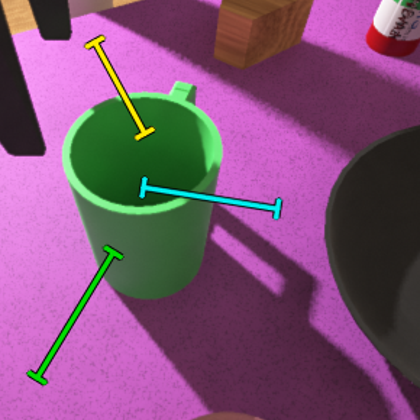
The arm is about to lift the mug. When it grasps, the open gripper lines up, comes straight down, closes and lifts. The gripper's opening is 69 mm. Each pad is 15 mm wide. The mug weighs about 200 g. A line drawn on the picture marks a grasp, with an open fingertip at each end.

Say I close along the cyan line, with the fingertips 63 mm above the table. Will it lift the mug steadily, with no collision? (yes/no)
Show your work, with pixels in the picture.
Open fingertips: (143, 187) and (277, 208)
Way in: clear.
The fingers overlap it by 30 mm from their tips.
Width at the pads: 4 mm
Once gripped, the pads press on it about 5° from head-on.
Weight: about 200 g
Center of mass: (150, 205), 33 mm horizontally from the middle of where it's gripped
The pads can hold that.
Answer: yes
